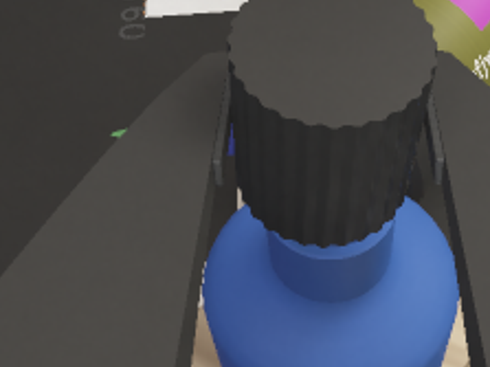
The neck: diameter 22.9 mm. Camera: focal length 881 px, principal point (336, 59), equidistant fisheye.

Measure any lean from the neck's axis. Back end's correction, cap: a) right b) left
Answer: b
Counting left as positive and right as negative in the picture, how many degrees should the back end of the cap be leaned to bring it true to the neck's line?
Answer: 3°
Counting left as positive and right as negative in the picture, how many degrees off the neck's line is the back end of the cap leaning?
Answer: -3°
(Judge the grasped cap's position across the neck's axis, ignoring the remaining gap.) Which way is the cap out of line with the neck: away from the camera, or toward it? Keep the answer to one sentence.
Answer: It is out of line toward the camera.
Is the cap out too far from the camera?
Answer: No
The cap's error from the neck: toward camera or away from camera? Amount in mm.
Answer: Toward camera, 1.0 mm.
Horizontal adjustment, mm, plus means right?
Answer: 1.1 mm
